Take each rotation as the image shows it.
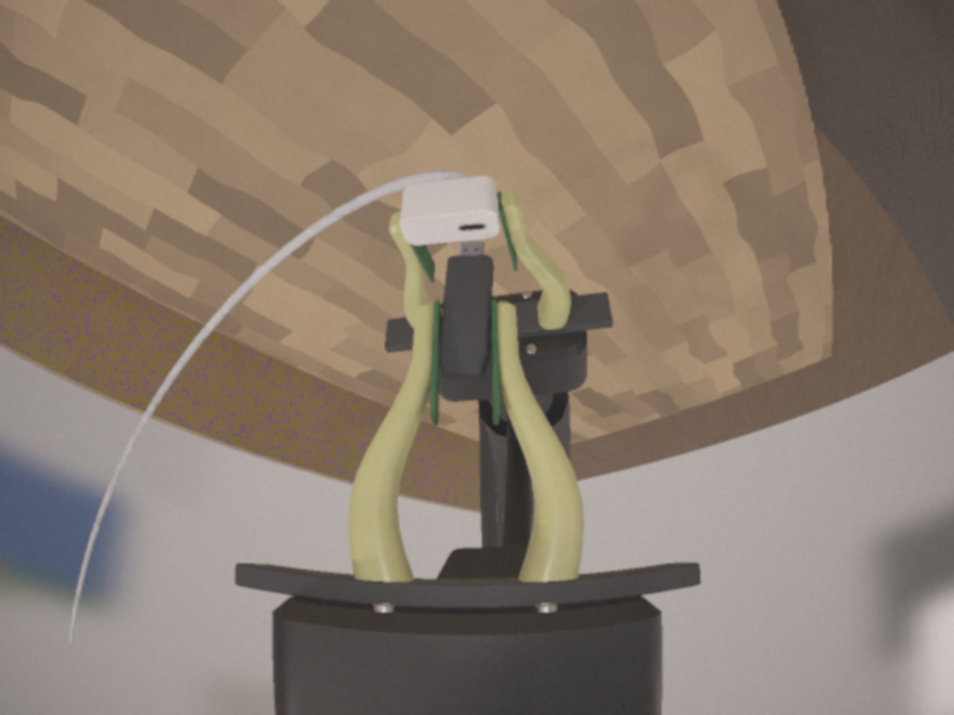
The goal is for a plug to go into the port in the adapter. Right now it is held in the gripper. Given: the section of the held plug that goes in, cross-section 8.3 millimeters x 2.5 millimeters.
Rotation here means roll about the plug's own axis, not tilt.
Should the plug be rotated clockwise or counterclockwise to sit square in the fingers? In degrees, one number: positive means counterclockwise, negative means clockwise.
-8
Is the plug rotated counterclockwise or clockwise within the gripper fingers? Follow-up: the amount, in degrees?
Counterclockwise, 8°
